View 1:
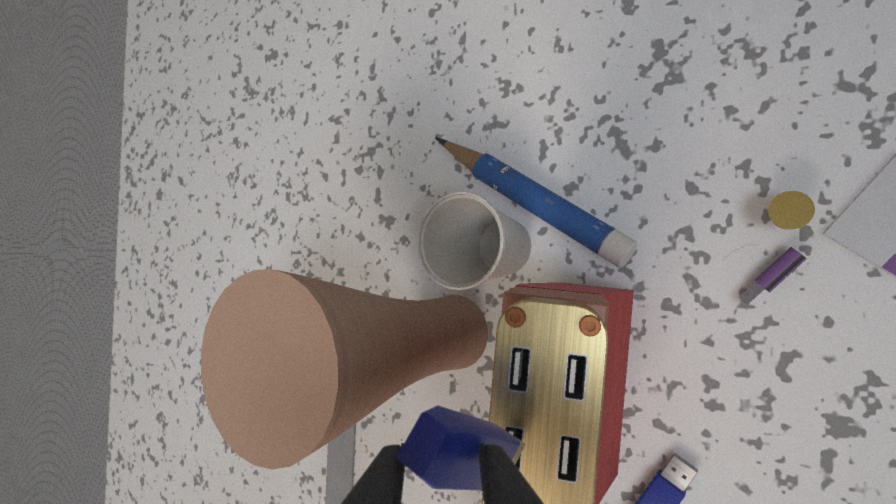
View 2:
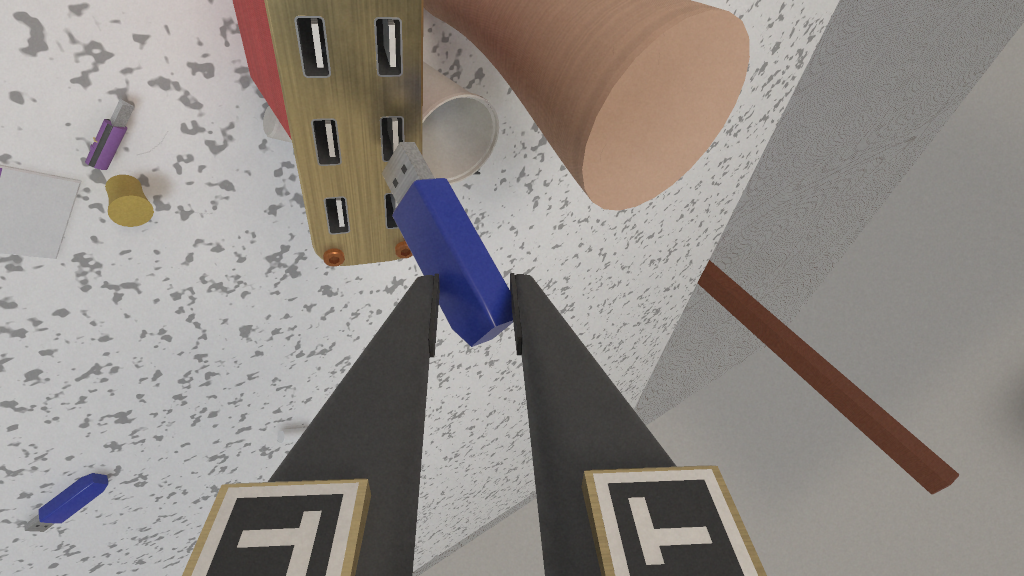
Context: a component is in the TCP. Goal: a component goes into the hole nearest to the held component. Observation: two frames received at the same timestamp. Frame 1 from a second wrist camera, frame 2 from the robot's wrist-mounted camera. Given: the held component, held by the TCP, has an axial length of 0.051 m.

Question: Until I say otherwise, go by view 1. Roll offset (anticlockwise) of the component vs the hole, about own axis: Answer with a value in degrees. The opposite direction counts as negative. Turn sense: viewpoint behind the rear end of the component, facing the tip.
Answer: -20.6
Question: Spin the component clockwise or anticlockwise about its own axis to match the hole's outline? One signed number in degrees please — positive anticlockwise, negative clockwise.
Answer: 20.6
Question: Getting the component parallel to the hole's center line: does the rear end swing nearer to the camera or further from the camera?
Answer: Further
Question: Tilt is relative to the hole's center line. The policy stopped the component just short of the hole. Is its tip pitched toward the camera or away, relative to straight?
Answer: Its tip is pitched away from the camera.
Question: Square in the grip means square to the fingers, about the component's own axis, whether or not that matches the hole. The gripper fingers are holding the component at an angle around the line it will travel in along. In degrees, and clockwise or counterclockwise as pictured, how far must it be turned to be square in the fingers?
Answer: 34.3 degrees, counterclockwise
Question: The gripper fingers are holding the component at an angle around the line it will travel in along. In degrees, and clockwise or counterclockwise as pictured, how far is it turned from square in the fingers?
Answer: 34.3 degrees, clockwise
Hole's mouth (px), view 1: (512, 448)
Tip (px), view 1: (509, 458)
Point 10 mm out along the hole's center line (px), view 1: (508, 461)
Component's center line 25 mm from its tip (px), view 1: (473, 452)
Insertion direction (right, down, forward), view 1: [0.23, 0.02, 0.97]
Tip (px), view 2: (397, 157)
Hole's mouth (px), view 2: (392, 139)
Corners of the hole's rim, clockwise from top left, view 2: (381, 117), (402, 117), (403, 159), (383, 160)
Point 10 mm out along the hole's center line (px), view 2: (398, 161)
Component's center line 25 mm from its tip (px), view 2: (442, 239)
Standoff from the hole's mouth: 8 mm
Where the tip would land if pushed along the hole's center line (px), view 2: (392, 139)
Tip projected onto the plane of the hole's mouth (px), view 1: (512, 448)
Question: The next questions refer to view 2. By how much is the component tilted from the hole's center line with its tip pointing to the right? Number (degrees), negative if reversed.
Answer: -12.1
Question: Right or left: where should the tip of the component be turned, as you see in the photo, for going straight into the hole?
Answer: right
